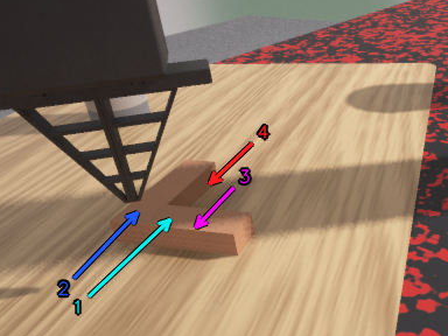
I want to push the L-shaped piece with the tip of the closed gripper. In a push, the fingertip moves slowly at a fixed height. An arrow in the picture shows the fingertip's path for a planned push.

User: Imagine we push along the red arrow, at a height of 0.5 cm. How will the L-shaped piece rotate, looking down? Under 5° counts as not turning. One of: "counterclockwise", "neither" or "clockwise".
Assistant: neither
